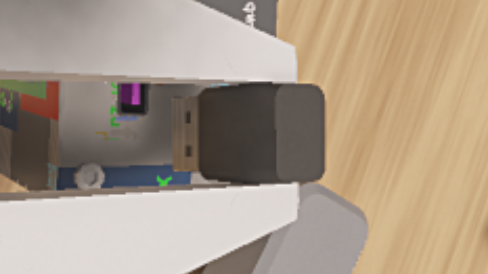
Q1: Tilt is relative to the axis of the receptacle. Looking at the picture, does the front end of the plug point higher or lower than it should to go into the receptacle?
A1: lower
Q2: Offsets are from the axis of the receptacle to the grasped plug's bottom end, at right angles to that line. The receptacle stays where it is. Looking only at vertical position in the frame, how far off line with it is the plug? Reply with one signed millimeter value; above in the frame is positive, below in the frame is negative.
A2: -7.6 mm
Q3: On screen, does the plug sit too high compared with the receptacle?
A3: No
